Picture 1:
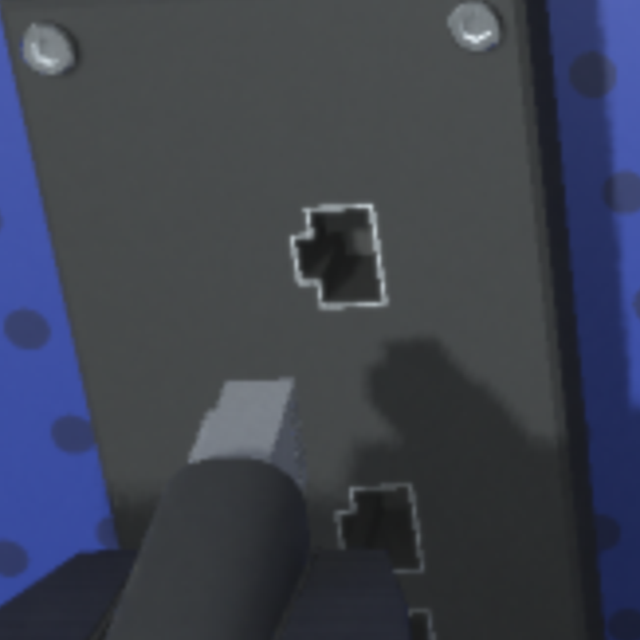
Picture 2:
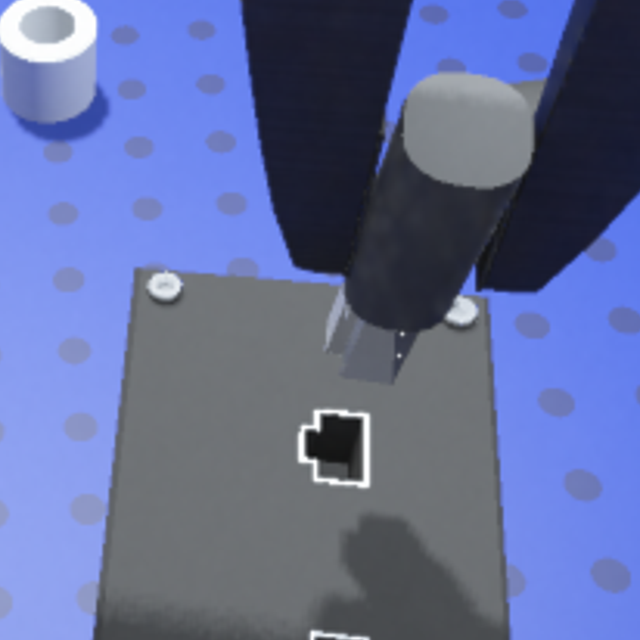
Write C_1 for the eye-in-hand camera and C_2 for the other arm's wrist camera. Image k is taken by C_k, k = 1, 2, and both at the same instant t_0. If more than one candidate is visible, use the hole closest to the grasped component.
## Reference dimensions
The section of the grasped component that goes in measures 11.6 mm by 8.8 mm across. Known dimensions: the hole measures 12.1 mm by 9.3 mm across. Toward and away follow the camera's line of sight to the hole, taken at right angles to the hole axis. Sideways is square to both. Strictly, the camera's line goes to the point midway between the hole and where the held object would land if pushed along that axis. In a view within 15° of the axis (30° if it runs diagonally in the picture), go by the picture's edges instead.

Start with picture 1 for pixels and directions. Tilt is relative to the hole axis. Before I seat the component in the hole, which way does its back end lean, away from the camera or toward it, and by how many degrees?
Away from the camera, by 3 degrees.

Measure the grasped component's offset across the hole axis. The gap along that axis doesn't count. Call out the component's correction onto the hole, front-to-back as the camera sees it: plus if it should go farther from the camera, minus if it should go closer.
-4.8 mm

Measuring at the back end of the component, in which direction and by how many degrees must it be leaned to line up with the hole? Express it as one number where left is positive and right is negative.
+4°

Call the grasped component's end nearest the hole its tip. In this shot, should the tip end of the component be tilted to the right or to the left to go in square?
It should be tilted to the right.
